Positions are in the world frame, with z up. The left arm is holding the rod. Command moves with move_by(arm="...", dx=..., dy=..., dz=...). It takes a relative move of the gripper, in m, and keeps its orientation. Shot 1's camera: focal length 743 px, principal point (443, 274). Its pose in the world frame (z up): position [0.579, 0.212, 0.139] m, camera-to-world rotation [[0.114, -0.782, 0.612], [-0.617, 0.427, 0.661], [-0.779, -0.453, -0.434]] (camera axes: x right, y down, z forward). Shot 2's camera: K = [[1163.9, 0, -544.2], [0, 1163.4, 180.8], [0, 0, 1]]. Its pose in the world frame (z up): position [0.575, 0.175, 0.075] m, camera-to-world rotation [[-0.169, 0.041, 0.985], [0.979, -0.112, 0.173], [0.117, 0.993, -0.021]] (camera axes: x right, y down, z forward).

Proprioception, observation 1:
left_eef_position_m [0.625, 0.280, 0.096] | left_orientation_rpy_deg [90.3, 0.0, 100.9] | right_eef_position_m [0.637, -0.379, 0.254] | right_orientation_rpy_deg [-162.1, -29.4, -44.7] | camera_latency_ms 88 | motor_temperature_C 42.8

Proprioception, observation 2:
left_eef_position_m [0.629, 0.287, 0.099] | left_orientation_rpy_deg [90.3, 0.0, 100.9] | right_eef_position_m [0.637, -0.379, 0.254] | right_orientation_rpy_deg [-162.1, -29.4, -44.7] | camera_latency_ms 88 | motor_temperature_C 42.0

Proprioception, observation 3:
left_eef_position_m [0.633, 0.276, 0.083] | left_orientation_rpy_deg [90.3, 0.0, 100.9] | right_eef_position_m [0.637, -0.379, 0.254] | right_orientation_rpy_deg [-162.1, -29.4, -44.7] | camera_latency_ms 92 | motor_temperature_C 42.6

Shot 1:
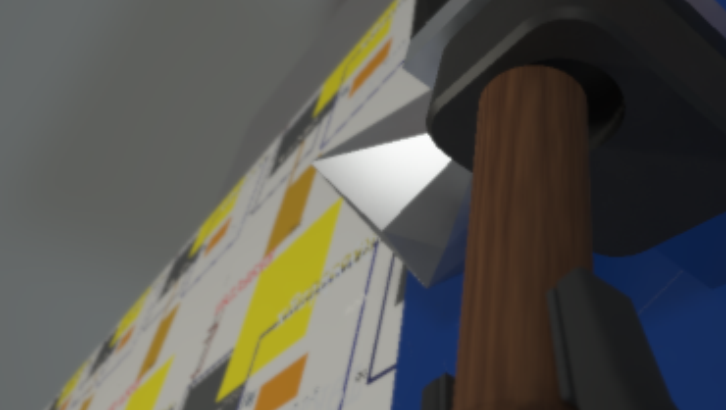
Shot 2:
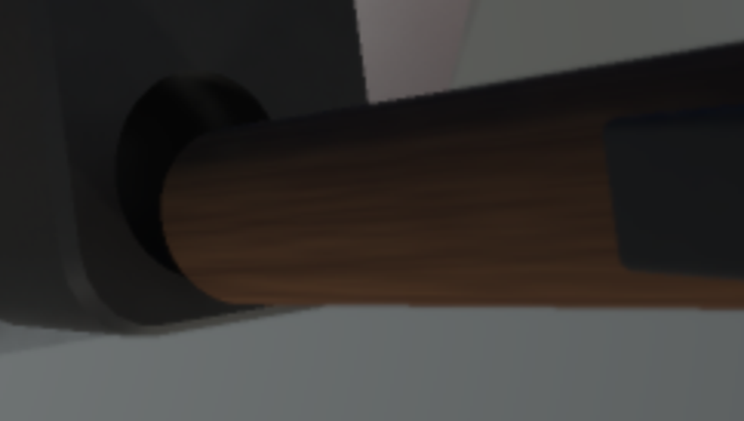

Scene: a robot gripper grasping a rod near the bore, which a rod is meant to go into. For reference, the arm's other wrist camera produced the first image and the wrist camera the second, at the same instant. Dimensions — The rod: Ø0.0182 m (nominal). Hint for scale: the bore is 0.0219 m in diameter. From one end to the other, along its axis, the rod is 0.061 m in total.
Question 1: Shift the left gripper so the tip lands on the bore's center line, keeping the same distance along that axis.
move_by(arm="left", dx=0.000, dy=-0.002, dz=-0.005)
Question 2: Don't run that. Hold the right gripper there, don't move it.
move_by(arm="right", dx=0.000, dy=0.000, dz=0.000)
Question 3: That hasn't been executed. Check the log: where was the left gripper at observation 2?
[0.629, 0.287, 0.099]
